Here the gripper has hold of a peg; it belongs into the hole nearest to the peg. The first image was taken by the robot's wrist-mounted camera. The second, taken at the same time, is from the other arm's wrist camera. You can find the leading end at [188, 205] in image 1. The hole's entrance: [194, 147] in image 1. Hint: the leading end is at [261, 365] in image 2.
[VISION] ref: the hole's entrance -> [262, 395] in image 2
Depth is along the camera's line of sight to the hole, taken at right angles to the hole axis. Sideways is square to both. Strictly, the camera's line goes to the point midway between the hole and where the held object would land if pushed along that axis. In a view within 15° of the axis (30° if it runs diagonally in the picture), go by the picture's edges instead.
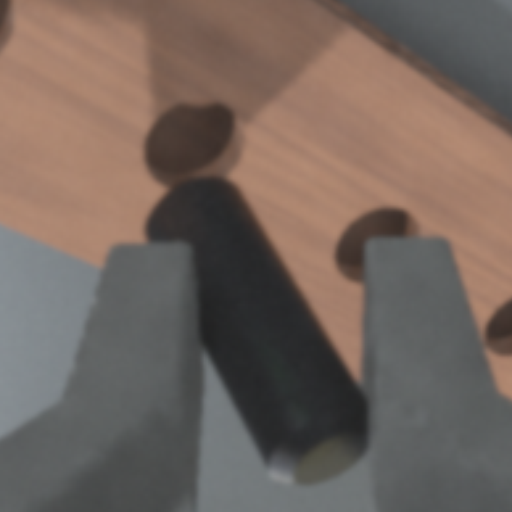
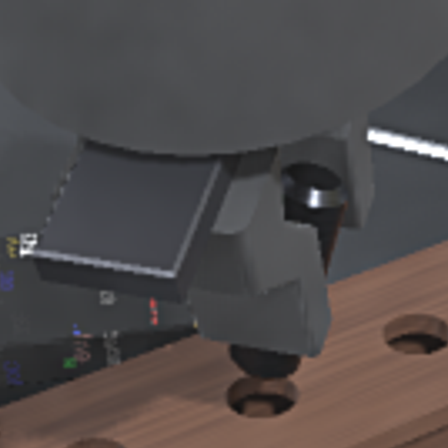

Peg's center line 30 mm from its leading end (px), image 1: [302, 407]
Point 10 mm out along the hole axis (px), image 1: [218, 190]
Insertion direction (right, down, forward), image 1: [-0.31, -0.63, 0.71]
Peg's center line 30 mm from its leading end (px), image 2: [303, 212]
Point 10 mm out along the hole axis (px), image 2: [259, 348]
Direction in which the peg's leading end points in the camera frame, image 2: [-0.25, 0.80, 0.55]
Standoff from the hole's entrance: 9 mm
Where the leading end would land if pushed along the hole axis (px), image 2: [264, 409]
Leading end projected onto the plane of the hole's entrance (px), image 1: [167, 163]

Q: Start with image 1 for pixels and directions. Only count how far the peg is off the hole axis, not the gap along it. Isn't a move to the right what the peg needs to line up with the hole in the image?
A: Yes

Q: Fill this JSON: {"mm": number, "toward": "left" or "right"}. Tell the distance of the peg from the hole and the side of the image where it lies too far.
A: {"mm": 4, "toward": "left"}

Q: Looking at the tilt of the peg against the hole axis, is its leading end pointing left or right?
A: Left

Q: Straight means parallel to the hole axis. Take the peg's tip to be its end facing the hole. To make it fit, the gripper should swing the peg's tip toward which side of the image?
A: Right

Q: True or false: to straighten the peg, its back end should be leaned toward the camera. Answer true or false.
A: true
